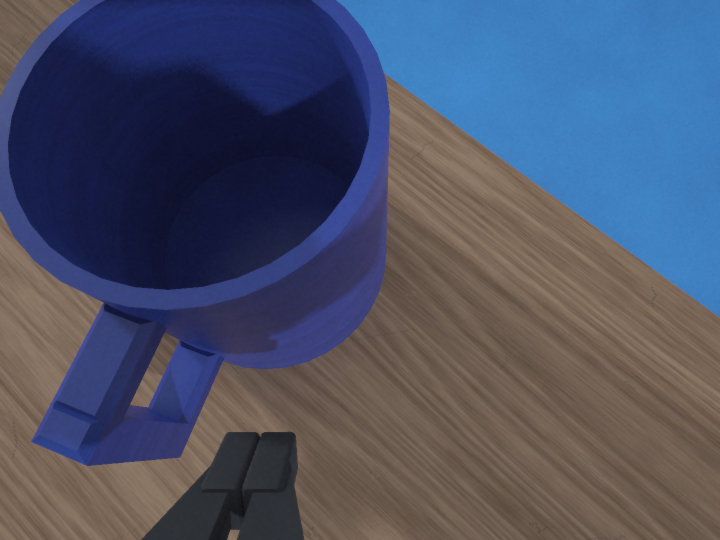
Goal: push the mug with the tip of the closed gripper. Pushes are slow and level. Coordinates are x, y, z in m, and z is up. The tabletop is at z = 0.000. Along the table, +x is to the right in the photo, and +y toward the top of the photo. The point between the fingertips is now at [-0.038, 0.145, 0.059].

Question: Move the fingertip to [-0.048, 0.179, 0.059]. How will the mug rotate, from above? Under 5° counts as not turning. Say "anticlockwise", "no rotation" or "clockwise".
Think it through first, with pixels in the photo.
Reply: The push goes from [262, 450] to [226, 282].
In the photo, it goes mostly up.
The center of mass is at [238, 232]. Projected to the push's height, it's at [210, 191].
The push's line passes through the center of mass.
Pushing up, through the center of mass, slides it with almost no turn.
Answer: no rotation
